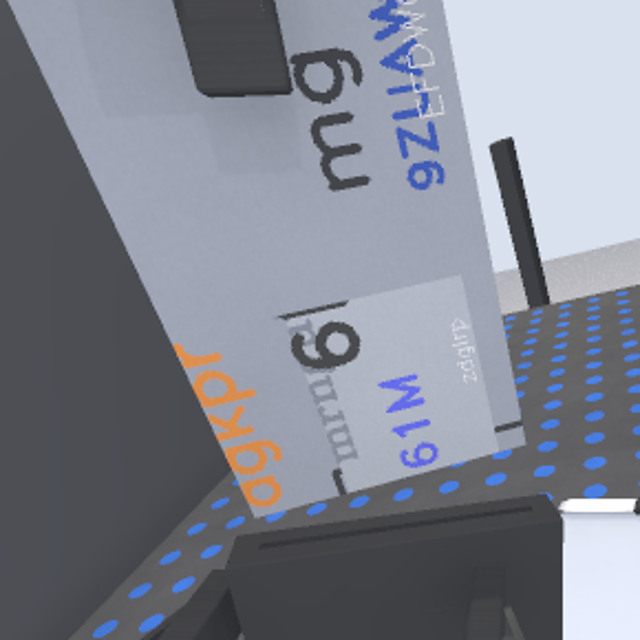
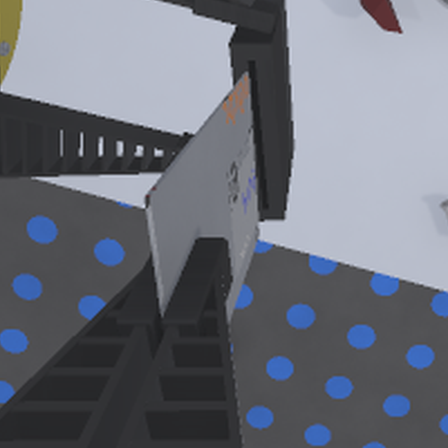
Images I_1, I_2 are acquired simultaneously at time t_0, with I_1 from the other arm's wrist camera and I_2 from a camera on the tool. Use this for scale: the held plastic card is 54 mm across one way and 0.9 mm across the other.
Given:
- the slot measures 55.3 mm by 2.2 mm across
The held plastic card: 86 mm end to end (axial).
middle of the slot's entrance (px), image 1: (402, 526)
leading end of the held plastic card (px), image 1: (395, 479)
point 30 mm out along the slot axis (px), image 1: (384, 384)
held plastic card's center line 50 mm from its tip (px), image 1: (306, 204)
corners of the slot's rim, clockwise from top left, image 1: (260, 543), (529, 506), (532, 510), (259, 549)
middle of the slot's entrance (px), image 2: (259, 140)
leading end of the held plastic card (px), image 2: (253, 157)
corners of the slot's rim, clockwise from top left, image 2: (247, 60), (255, 60), (268, 209), (262, 209)
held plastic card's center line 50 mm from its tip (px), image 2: (214, 236)
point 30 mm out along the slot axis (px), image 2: (246, 192)
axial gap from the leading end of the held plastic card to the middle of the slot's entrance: 10.8 mm
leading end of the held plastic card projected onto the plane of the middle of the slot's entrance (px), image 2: (257, 140)
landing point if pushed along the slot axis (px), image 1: (401, 527)

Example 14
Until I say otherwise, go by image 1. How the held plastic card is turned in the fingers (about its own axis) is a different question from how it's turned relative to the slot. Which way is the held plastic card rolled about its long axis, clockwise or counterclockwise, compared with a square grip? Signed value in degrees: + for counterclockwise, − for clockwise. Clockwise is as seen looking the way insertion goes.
0

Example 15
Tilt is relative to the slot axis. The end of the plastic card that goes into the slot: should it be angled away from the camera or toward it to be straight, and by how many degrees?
Toward the camera, 3°

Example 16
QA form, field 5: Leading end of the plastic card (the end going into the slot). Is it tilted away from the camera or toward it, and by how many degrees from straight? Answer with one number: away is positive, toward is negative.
3°

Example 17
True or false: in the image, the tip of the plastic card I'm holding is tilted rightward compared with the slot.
True

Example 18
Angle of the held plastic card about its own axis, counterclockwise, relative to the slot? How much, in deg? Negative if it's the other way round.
0

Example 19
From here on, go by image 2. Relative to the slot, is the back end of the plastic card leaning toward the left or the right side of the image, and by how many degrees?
Toward the left side, 5 degrees

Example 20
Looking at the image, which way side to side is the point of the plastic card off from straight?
Right
